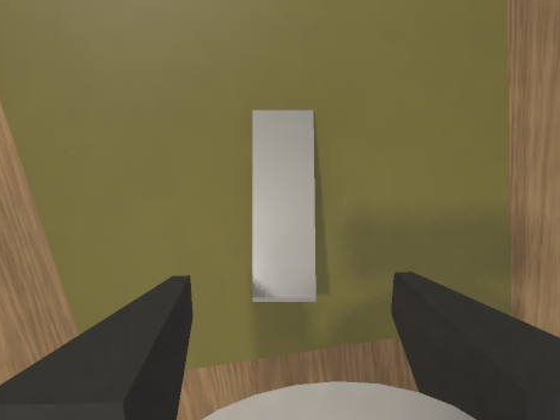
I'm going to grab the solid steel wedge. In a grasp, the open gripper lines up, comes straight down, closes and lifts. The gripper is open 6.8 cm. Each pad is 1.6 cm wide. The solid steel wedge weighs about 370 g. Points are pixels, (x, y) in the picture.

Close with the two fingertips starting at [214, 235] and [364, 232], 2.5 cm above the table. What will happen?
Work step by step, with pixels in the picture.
Way in: clear.
The fingers overlap it by 0.6 cm from their tips.
Width at the pads: 2.7 cm
Once gripped, the pads press on it head-on.
Weight: about 370 g
Center of mass: [282, 222], 0.4 cm horizontally from the middle of where it's gripped
The pads can hold that.
Answer: It's held firmly, and lifts cleanly.
